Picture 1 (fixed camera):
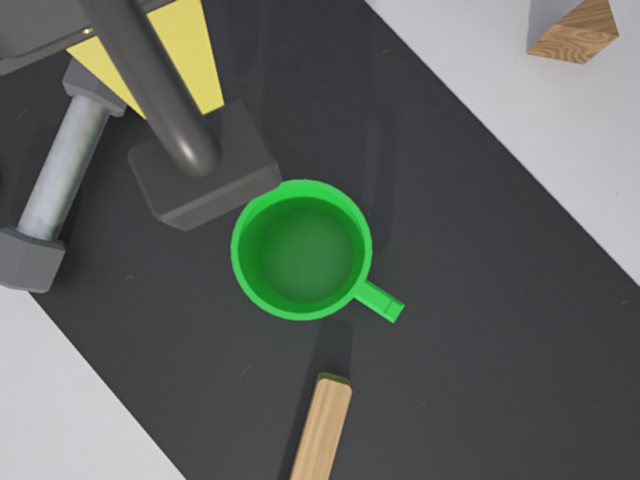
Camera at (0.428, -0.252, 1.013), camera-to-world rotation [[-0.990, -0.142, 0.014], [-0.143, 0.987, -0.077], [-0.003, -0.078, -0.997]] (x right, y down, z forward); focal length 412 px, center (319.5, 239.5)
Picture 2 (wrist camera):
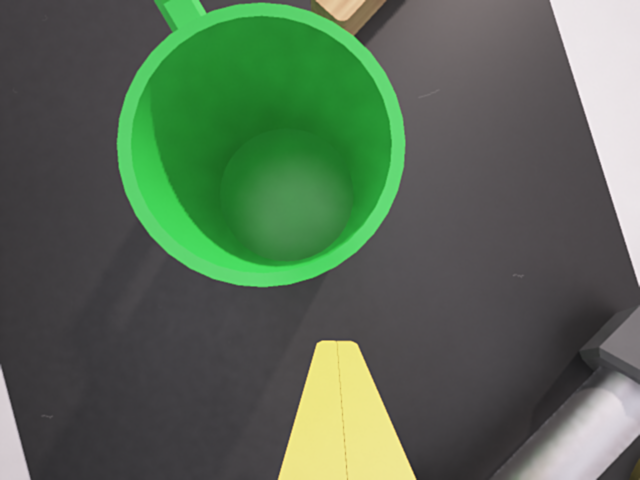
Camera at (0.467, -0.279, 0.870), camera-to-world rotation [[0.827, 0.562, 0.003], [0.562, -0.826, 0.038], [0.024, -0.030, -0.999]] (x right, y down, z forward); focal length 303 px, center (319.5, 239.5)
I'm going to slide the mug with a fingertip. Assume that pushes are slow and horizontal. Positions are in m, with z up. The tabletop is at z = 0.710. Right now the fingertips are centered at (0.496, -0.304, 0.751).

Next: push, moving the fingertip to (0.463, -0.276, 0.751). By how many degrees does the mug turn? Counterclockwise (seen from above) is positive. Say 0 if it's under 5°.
0

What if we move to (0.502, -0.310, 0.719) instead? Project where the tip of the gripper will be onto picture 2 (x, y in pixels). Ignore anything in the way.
(336, 341)

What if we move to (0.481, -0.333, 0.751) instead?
(262, 386)
